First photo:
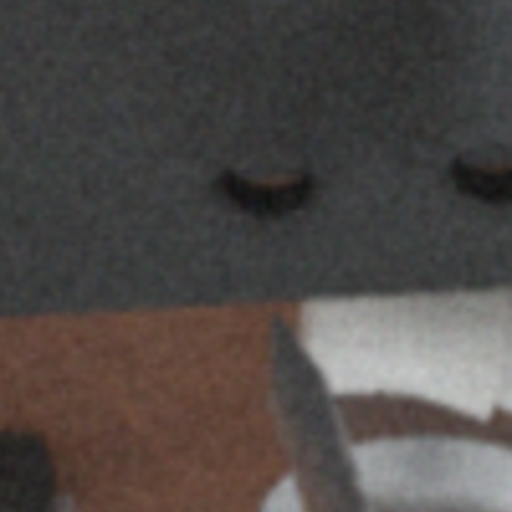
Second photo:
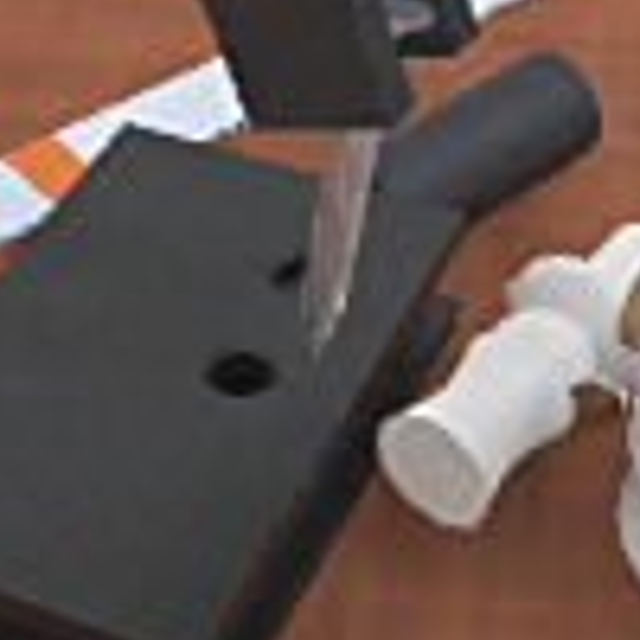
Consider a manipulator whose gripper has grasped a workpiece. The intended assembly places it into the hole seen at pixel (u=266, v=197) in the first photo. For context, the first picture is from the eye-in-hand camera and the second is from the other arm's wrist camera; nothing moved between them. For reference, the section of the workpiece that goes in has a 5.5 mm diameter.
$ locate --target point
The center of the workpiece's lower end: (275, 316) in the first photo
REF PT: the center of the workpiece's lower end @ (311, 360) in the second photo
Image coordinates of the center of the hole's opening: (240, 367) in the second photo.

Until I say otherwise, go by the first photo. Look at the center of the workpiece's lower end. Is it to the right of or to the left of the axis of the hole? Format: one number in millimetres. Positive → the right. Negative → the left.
+1.4
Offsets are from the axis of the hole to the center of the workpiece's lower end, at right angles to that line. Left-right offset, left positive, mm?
-1.4 mm
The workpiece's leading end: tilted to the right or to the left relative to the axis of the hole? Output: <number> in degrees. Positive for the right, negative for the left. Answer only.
-17
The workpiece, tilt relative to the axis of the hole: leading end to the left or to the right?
Left
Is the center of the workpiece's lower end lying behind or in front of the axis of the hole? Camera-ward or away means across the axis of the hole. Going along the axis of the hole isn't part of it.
Behind
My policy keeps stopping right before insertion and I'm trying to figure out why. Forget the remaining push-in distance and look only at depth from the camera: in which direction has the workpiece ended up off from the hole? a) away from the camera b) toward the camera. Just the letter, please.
a
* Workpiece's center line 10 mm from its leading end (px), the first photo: (303, 404)
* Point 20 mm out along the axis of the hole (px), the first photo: (254, 381)
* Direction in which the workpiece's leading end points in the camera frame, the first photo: [-0.30, -0.79, 0.54]
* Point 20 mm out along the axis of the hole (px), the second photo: (236, 246)
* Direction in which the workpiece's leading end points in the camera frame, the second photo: [-0.17, 0.90, 0.40]
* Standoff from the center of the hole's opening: 5.5 mm
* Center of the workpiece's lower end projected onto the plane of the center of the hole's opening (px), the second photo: (311, 392)
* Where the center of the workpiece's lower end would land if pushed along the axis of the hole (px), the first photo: (277, 269)
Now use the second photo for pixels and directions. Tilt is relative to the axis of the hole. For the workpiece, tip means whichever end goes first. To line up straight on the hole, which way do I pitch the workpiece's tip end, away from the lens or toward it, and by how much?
Away from the lens, 14°
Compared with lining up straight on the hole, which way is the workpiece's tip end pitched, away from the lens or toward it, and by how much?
Toward the lens, 14°
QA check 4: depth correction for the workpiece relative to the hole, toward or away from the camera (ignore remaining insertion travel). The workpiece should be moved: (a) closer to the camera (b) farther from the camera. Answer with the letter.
b
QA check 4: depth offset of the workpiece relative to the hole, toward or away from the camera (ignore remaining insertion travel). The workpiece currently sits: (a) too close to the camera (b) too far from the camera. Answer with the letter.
a
